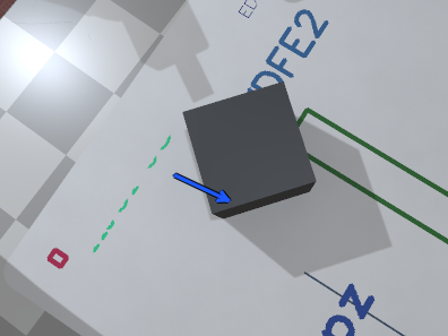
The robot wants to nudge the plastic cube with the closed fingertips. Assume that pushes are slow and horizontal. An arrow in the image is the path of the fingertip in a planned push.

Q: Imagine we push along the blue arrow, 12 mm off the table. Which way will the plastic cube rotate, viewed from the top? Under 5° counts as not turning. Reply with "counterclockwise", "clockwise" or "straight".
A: counterclockwise
